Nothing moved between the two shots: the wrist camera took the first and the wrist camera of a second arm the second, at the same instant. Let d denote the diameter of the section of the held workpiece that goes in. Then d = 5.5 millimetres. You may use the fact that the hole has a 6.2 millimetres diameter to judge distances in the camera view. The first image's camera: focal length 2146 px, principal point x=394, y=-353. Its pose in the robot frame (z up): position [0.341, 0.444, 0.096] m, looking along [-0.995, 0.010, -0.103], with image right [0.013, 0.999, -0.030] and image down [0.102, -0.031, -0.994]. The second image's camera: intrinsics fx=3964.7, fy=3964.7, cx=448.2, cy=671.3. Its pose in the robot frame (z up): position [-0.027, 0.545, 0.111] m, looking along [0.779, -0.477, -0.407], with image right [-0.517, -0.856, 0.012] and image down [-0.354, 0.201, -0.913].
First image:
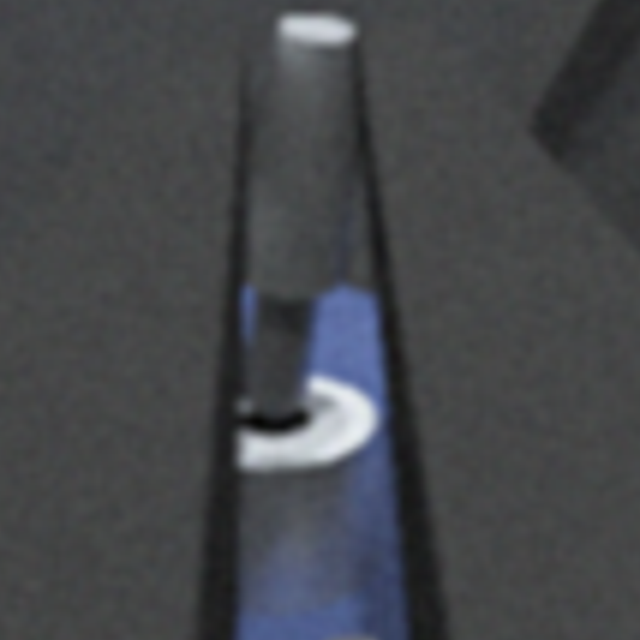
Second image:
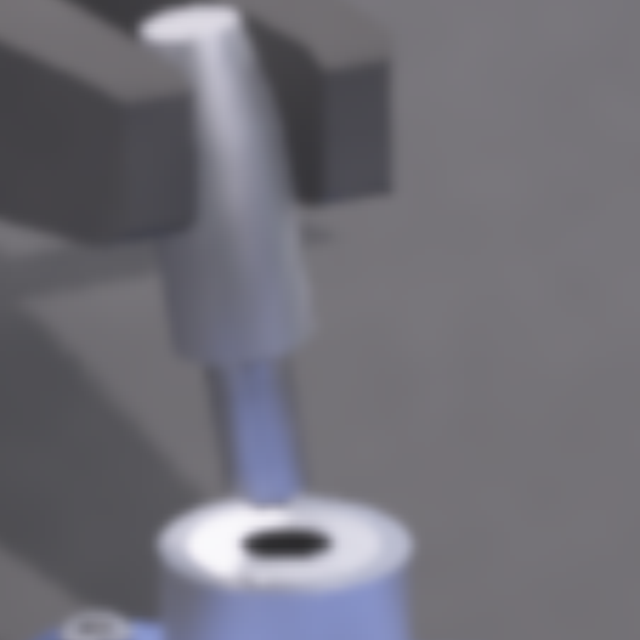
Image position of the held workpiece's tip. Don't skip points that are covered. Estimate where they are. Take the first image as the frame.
x=273, y=404

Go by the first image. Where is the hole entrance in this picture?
x=276, y=420

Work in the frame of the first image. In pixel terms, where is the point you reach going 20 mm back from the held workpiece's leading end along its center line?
x=301, y=165

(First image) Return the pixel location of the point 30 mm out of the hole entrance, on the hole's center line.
x=262, y=58

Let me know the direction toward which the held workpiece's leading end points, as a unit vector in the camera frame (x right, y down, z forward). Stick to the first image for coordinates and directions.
[-0.12, 0.98, 0.14]

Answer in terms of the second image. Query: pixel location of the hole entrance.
x=285, y=543

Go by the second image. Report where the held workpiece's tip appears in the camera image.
x=270, y=498

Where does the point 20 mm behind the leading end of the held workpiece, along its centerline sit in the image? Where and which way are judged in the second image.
x=220, y=200

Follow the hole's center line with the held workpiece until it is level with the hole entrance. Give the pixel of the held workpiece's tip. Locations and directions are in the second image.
x=270, y=533

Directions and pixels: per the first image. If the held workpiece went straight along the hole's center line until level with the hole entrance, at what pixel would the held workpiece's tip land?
x=274, y=432

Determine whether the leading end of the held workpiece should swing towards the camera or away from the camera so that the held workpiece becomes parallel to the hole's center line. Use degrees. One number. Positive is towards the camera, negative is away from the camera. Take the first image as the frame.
3

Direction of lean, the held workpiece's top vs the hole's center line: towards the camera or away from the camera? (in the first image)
Towards

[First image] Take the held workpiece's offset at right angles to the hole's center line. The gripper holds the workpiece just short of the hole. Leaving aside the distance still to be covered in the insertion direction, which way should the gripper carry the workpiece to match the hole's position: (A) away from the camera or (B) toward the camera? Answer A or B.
A

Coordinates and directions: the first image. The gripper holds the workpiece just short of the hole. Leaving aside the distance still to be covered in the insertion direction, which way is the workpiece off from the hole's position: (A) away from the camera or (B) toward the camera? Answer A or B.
B
